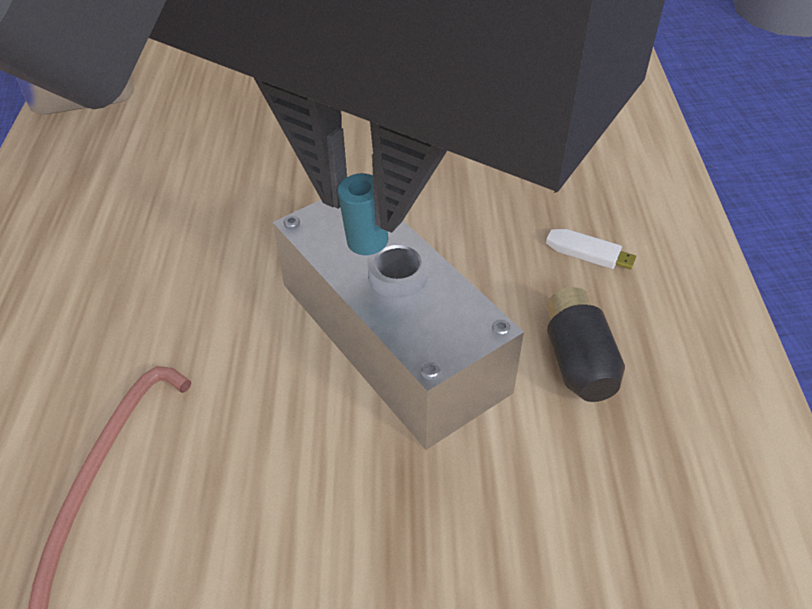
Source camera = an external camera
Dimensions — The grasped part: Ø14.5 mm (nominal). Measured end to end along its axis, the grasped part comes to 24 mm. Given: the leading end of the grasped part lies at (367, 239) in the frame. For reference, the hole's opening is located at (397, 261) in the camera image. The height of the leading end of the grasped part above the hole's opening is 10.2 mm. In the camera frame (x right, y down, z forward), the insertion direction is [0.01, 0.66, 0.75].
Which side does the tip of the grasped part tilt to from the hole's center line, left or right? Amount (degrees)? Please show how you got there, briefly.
Tip at (367, 239)
20 mm back along its center line: (361, 197)
If it were straight, that would be at (364, 194)
The difference has a component of 3.8 px left
At about 3.09 px/mm, that's 3.8 / 3.09 = 1.2 mm
Its top leans asin(1.2 / 20) = 3° that way, so its tip points right
So: 3 degrees right
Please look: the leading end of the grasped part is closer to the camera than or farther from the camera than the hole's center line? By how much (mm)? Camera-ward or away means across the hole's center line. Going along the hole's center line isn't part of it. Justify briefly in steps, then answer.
Tip at (367, 239), hole at (397, 261)
Gap along the axis ≈ 10.2 mm
Pushed straight in, it lands at (368, 260)
Its miss has a component of 2.2 px farther from the camera
Scale that way ≈ 2.01 px/mm
Offset = 2.2 / 2.01 = 1.1 mm
So: 1.1 mm farther
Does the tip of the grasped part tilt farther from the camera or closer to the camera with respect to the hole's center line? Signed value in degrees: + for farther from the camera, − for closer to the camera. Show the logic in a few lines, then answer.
Tip at (367, 239)
20 mm back along its center line: (361, 197)
If it were straight, that would be at (364, 194)
The difference has a component of 2.4 px closer to the camera
At about 2.02 px/mm, that's 2.4 / 2.02 = 1.2 mm
Its top leans asin(1.2 / 20) = 3° that way, so its tip points farther from the camera
So: 3
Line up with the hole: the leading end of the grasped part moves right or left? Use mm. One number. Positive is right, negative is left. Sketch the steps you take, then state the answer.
Tip at (367, 239), hole at (397, 261)
Gap along the axis ≈ 10.2 mm
Pushed straight in, it lands at (368, 260)
Its miss has a component of 28.8 px left
Scale that way ≈ 2.83 px/mm
Offset = 28.8 / 2.83 = 10.2 mm
So: 10.2
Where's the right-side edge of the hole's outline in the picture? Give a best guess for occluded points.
(419, 260)
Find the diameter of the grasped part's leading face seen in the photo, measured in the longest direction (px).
42
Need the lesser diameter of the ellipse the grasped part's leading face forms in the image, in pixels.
30
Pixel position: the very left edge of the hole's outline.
(375, 262)
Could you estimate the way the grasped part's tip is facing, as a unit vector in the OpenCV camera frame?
[0.06, 0.62, 0.79]
